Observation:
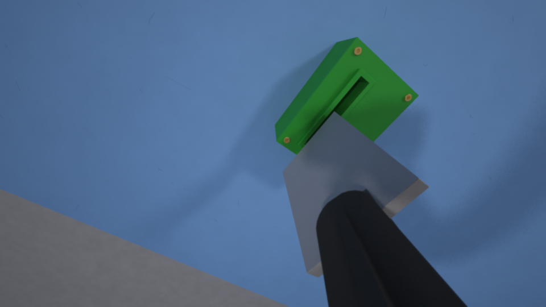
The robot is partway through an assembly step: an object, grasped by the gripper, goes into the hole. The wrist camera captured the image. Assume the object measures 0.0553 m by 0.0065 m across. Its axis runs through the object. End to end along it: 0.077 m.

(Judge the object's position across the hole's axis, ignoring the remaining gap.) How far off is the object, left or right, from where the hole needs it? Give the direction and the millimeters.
16 mm left
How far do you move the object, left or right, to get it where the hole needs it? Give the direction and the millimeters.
16 mm right
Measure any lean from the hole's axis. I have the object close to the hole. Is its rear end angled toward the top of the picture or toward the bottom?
Bottom
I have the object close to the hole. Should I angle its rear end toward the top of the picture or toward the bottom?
Top
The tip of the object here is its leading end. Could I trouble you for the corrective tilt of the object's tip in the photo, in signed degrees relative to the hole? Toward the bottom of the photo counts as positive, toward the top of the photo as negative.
+3°
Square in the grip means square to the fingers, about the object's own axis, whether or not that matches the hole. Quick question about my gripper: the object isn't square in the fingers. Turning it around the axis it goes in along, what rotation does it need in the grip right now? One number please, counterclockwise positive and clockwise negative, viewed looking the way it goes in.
-11°
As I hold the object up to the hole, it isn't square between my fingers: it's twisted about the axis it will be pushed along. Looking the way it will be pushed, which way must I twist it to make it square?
Clockwise
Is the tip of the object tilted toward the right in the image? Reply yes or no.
no
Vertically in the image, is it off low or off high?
Low
